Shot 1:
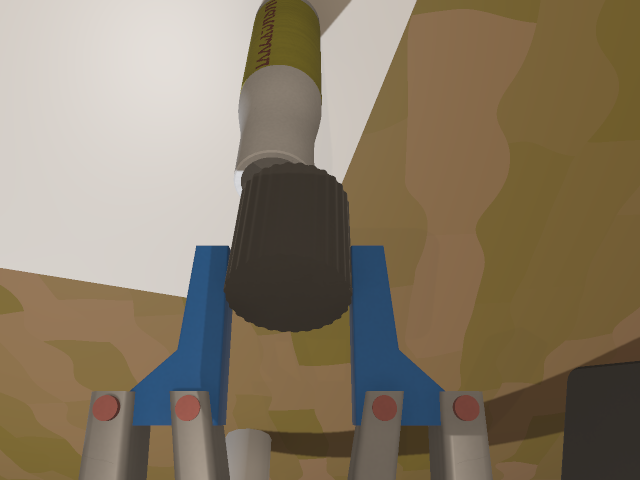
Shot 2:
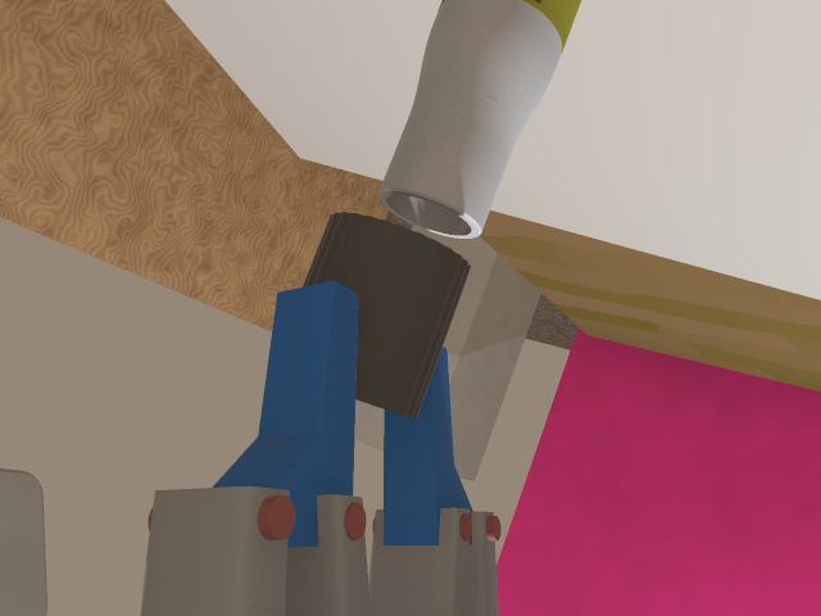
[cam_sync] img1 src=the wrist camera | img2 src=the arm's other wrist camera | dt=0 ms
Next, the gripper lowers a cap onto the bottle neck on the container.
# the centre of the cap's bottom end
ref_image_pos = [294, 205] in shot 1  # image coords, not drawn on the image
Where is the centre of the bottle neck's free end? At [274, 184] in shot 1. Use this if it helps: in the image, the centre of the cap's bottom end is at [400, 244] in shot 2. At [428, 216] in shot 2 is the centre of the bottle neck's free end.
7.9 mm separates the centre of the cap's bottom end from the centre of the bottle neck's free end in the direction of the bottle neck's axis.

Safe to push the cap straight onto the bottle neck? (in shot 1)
No. Move the cap 5.4 mm to the left. Then slide it straight on.
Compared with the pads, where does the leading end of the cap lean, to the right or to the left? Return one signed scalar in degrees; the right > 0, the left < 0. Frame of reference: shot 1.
1
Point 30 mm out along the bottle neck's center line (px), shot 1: [266, 276]
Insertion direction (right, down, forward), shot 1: [0.00, -0.72, 0.69]
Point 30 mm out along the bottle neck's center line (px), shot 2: [369, 369]
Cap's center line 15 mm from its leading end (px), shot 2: [370, 324]
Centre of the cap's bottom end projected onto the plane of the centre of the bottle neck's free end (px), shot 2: [416, 203]
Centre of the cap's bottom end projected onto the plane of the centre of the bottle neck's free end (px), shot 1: [295, 184]
